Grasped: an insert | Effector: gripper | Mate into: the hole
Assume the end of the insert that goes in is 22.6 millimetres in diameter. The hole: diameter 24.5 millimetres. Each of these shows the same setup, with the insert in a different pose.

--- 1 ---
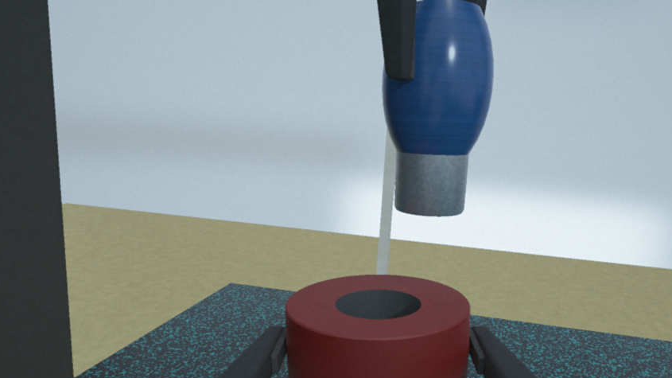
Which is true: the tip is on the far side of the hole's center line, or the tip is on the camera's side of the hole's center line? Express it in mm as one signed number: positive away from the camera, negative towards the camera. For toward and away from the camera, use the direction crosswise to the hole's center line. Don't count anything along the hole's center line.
23
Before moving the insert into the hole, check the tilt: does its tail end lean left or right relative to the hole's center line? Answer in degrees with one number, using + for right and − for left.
2

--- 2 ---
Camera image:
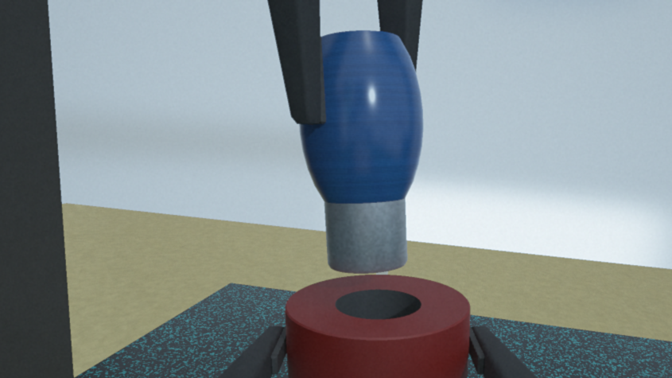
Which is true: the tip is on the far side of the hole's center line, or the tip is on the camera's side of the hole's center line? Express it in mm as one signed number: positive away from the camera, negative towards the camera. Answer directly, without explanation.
2
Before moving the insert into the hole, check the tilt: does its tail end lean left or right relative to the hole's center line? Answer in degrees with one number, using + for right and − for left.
-2

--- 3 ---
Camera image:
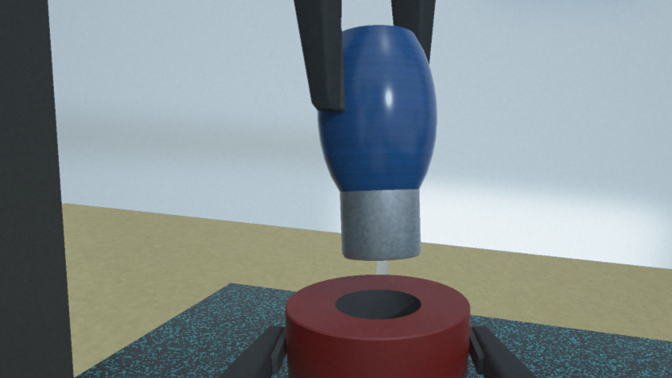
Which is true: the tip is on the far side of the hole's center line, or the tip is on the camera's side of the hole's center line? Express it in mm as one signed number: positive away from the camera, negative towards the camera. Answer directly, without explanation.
3
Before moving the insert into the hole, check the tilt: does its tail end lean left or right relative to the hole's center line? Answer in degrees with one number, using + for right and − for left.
-2

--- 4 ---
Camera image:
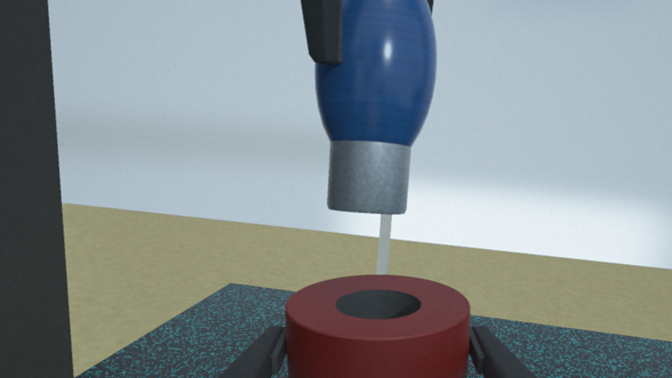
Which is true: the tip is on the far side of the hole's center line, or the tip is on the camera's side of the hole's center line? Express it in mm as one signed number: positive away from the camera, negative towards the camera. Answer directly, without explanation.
4
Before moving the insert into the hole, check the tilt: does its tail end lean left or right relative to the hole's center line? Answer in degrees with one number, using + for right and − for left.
4

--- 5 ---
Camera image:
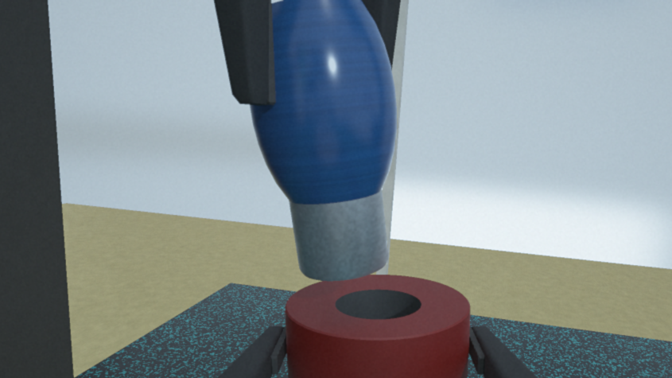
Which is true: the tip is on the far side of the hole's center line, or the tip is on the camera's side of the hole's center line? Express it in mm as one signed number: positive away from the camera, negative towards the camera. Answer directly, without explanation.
-12
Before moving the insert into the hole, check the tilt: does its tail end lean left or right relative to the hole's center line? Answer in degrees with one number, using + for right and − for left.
-6

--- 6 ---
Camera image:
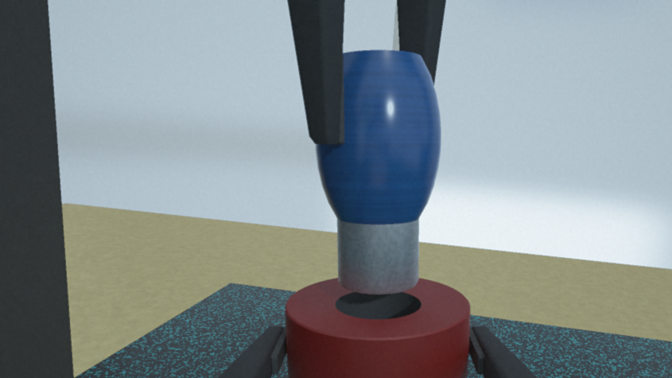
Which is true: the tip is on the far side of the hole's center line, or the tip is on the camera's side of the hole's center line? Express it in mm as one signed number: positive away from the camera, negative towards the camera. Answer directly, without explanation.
0
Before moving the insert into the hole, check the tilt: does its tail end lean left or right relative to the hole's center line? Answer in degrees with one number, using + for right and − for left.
0
